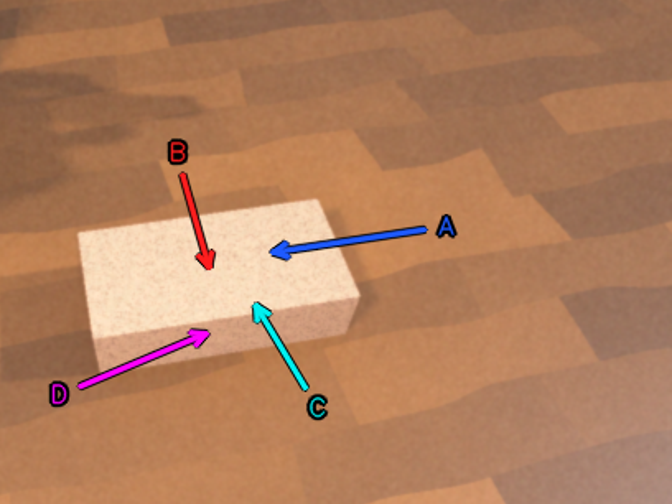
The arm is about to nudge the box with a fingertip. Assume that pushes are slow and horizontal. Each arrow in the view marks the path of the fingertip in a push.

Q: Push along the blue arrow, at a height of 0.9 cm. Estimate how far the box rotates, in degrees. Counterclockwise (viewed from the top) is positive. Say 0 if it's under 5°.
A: 10
